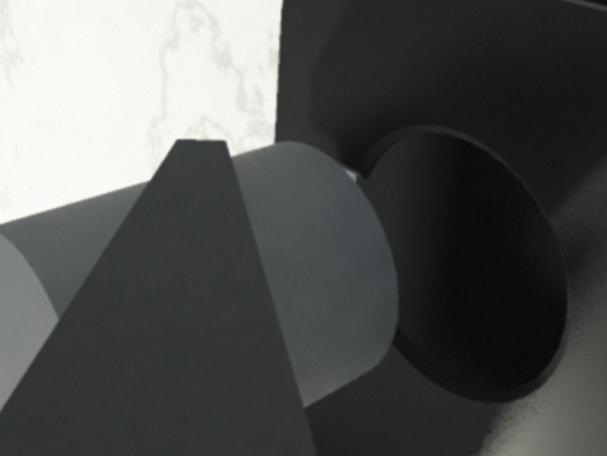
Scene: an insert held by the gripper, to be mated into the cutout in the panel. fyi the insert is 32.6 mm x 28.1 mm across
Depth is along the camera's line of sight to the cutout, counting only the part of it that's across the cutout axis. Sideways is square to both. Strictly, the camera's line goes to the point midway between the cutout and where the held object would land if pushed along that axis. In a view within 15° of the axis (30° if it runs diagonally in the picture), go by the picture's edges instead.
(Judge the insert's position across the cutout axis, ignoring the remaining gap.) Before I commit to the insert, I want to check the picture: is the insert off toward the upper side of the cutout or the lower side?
It's off toward the upper side in the picture.

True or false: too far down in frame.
False

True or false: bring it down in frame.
True

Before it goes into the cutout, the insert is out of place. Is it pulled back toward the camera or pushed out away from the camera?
Pushed out

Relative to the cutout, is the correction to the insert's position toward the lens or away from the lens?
Toward the lens
